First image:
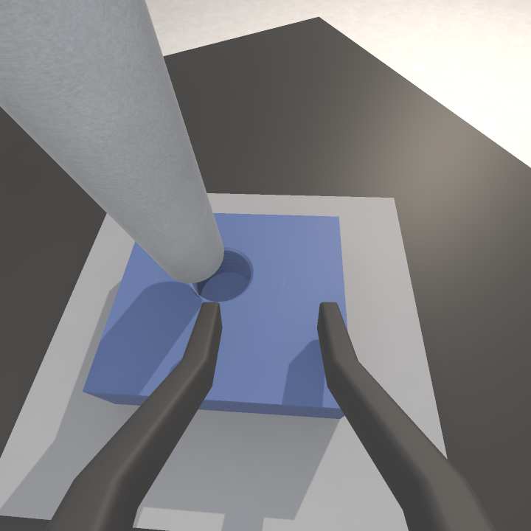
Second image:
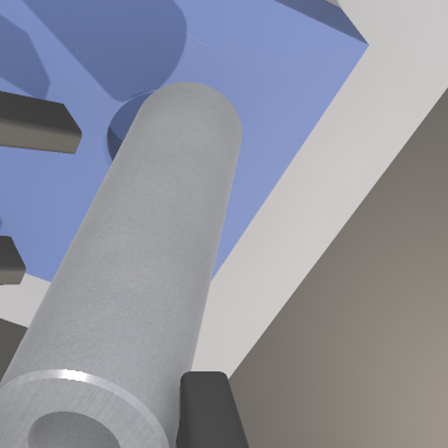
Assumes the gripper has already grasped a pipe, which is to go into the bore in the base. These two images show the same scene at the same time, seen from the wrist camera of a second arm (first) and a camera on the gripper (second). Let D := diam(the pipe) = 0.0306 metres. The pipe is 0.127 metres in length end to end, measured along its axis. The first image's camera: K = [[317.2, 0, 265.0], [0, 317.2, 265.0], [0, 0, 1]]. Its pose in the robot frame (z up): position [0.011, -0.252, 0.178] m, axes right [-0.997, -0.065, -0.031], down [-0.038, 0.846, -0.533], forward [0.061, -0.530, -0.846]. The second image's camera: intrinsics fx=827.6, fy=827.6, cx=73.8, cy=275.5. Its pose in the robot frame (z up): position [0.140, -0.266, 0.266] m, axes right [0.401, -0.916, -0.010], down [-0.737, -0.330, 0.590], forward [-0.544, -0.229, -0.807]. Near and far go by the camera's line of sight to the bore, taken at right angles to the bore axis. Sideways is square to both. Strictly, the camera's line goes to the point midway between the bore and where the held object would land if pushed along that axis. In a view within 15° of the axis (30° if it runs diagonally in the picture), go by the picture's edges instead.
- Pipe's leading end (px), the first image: (192, 252)
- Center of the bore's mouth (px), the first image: (221, 273)
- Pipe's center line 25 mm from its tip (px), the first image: (179, 231)
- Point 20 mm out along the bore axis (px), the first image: (214, 251)
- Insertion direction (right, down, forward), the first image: [0.03, 0.53, 0.85]
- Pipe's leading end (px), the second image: (187, 133)
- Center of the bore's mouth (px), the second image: (157, 141)
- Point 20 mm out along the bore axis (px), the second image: (162, 173)
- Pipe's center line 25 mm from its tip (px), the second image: (173, 171)
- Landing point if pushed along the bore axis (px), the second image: (182, 110)
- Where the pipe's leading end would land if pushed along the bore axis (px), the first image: (199, 269)
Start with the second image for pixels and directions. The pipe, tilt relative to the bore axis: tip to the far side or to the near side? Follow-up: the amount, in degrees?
6° to the far side
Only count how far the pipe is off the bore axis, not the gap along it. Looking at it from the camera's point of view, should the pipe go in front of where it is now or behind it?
behind
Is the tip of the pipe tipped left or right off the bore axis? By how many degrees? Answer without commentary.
13° right
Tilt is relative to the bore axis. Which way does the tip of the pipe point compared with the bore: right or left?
Right
